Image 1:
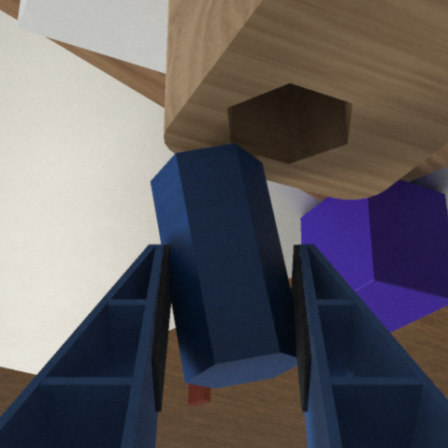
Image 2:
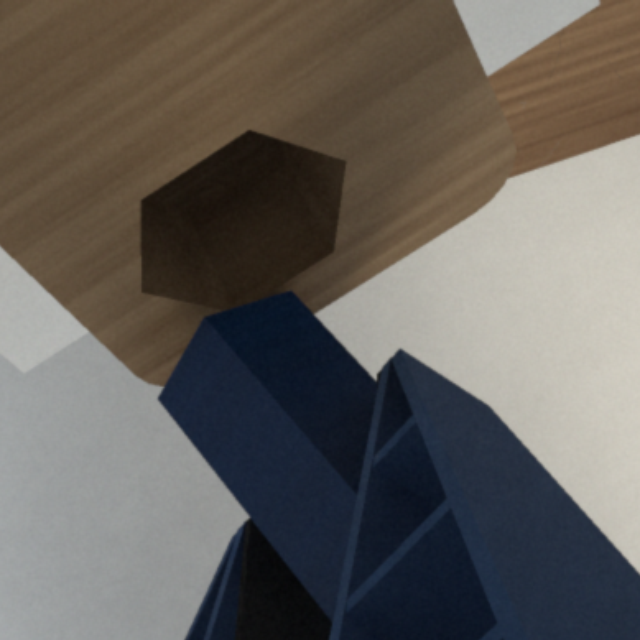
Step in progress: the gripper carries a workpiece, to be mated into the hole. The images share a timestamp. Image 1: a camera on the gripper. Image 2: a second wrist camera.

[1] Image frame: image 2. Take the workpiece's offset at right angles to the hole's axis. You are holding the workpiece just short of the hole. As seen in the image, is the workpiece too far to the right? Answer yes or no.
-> No
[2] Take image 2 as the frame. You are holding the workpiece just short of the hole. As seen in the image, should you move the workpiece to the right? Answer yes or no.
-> Yes
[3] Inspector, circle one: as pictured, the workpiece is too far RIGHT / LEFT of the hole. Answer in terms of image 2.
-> Left
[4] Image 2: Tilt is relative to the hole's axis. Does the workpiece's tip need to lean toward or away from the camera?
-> It needs to lean toward the camera.
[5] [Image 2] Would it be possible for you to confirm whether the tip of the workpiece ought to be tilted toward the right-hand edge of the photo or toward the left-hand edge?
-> It ought to be tilted toward the right-hand edge.
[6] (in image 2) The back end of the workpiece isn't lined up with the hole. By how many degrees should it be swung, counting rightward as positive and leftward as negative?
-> -11°
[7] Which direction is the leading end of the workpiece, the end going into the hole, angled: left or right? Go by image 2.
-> left
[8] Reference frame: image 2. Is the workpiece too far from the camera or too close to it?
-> Too far from the camera, by 18.3 mm.
